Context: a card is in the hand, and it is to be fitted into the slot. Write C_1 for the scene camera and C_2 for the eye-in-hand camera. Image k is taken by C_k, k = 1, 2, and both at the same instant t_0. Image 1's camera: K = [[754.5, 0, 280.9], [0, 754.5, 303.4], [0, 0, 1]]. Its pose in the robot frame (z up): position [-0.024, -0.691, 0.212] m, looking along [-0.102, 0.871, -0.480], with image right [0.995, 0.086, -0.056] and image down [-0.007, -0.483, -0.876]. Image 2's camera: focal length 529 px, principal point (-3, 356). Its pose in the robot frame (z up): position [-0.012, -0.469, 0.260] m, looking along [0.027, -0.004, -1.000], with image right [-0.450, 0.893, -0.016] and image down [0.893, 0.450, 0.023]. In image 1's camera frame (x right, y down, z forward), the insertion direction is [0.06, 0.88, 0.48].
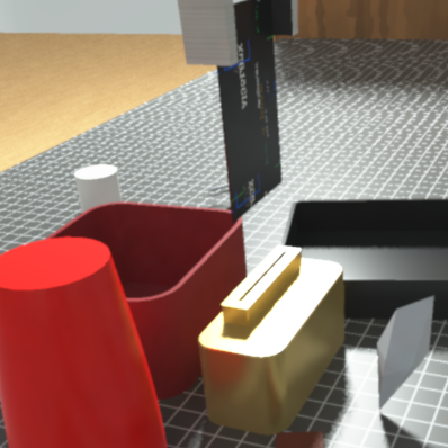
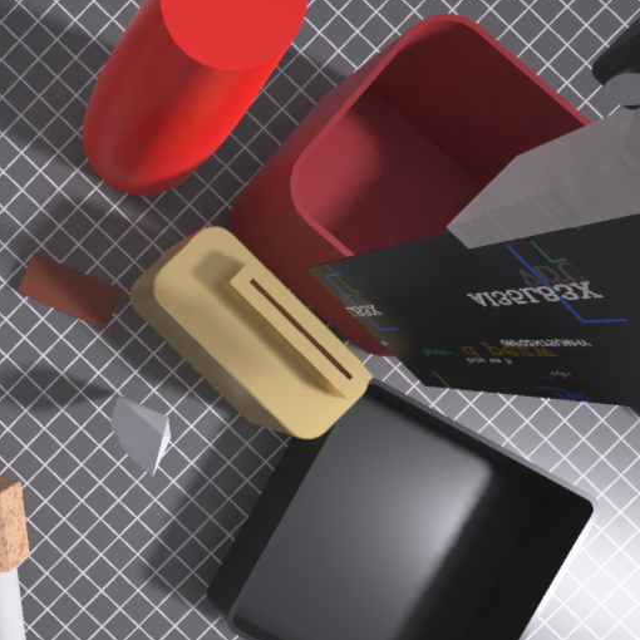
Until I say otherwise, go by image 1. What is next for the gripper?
It's lined up and straight, so slide it straight in.
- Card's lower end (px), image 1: (258, 201)
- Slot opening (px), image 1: (263, 274)
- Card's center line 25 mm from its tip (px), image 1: (254, 148)
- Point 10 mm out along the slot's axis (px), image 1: (262, 256)
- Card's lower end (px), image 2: (366, 326)
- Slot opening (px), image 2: (301, 329)
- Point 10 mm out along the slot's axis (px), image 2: (316, 328)
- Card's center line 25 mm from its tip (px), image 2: (429, 323)
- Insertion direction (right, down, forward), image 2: [0.02, -0.02, 1.00]
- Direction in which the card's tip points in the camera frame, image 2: [0.01, -0.02, 1.00]
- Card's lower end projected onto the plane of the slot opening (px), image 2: (301, 329)
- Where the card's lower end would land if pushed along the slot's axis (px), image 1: (264, 274)
